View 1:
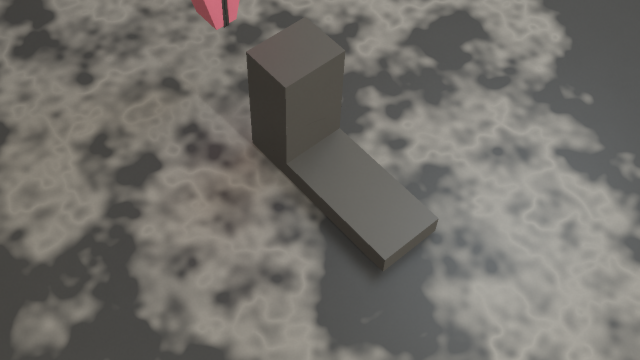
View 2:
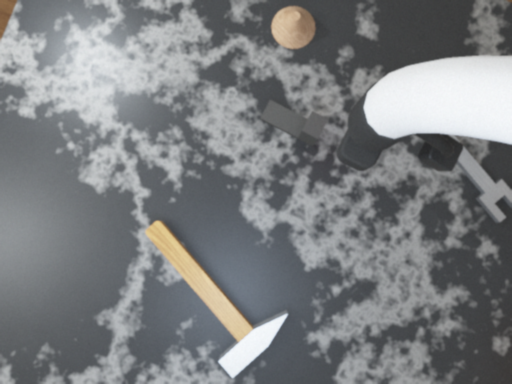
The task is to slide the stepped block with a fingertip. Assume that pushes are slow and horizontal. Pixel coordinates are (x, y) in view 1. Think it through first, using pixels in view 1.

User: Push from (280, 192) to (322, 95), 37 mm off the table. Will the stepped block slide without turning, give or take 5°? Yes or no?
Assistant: Center of mass: (314, 128)
Looking along the push, its line passes 1 mm right of the center of mass.
That leaves almost no lever to turn it.
Answer: Yes
